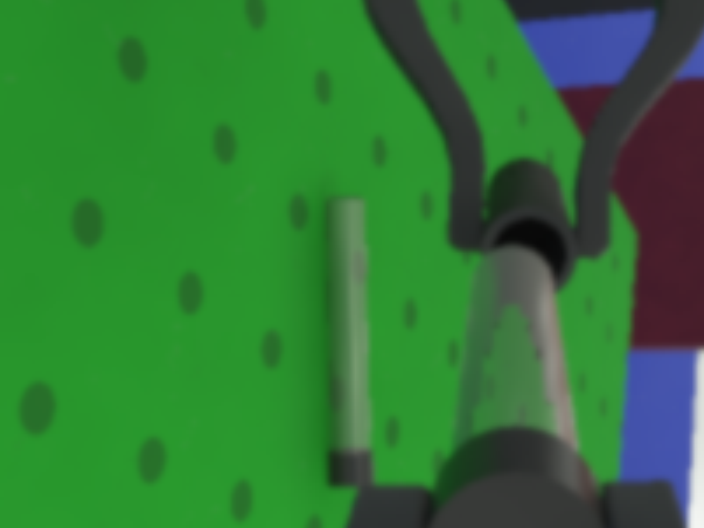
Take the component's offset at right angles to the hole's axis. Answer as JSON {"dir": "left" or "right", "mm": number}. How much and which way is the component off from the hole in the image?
{"dir": "left", "mm": 3.6}
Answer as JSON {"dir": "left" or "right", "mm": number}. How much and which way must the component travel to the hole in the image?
{"dir": "right", "mm": 3.6}
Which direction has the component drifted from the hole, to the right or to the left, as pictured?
It has drifted to the left.
